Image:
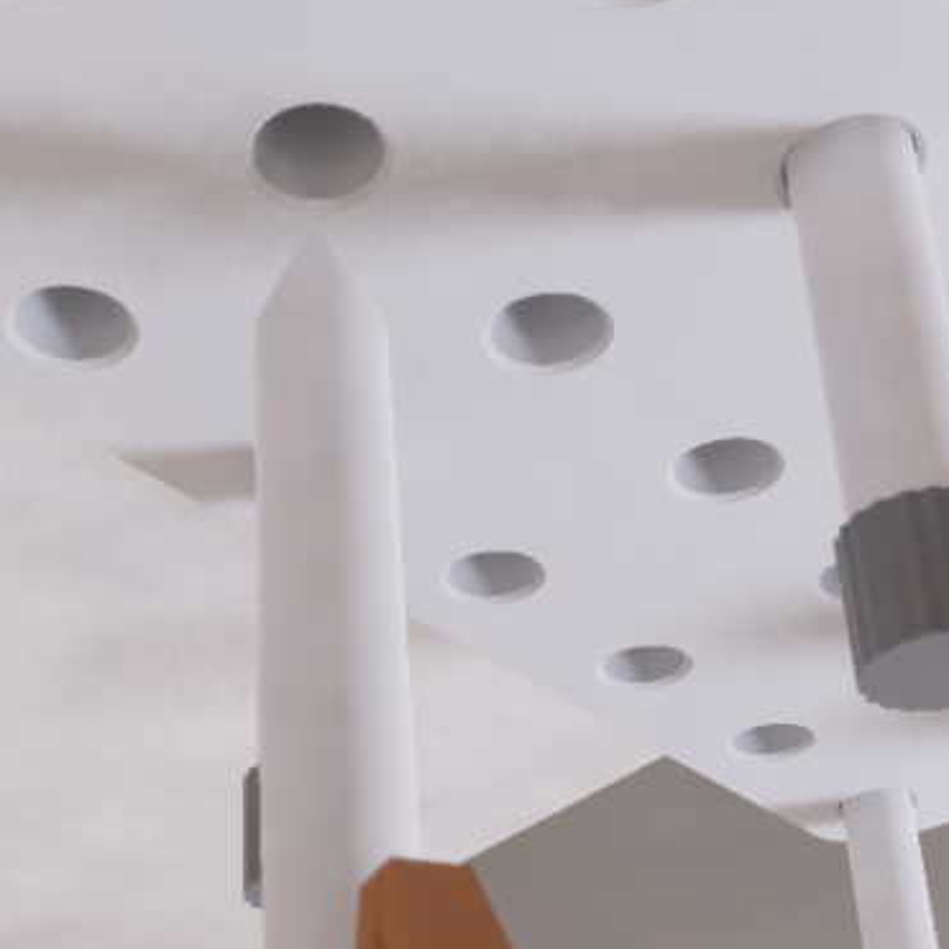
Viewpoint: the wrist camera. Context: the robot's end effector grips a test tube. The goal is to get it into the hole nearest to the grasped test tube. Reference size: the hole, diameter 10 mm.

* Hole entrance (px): [318, 159]
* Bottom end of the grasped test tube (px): [316, 243]
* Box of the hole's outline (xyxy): [252, 110, 384, 206]
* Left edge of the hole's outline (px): [252, 160]
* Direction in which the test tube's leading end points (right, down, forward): [-0.04, -0.88, 0.47]

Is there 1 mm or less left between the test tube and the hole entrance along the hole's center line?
No
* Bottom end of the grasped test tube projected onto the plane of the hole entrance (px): [315, 152]

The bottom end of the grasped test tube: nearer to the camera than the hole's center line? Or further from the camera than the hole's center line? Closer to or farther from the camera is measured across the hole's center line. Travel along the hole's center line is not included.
Nearer

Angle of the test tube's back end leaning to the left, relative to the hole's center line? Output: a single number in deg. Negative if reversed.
-1

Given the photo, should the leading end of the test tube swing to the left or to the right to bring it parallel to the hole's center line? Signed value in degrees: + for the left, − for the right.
-1

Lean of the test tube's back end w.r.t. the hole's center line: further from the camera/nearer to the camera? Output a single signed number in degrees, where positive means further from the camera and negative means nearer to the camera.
-2
